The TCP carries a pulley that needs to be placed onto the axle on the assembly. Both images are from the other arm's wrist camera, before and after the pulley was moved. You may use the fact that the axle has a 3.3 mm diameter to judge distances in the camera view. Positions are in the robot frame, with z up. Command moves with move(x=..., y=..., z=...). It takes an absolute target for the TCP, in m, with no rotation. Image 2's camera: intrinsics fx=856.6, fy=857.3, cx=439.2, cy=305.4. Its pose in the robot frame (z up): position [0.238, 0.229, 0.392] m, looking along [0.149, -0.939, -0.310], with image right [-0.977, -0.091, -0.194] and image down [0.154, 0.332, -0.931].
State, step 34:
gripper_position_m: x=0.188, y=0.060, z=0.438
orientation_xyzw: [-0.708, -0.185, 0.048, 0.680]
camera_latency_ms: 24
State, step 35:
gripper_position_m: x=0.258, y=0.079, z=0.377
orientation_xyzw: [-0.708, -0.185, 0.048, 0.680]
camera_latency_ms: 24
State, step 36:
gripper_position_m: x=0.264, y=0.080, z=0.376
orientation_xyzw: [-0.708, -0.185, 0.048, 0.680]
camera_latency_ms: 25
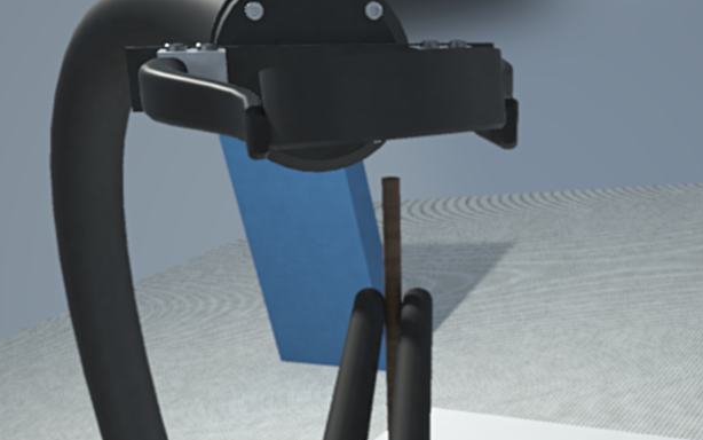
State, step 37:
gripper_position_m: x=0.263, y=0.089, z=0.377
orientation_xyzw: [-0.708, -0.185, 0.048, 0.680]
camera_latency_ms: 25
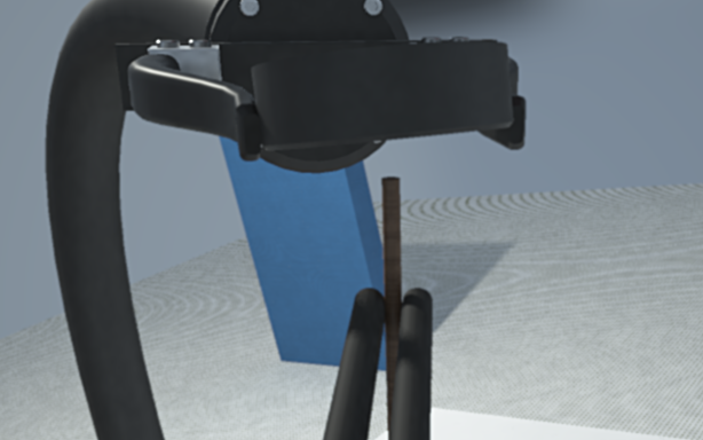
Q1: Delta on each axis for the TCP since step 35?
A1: x=0.005, y=0.010, z=0.000
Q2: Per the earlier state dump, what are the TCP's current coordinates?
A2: x=0.263, y=0.089, z=0.377
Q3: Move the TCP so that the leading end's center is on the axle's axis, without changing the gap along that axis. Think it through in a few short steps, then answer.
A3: Now at x=0.263, y=0.089, z=0.377
Move by x=0.001, y=-0.007, z=0.000
x: 0.263 + 0.001 = 0.264
y: 0.089 - 0.007 = 0.082
z: 0.377 + 0.000 = 0.377
So: move(x=0.264, y=0.082, z=0.377)
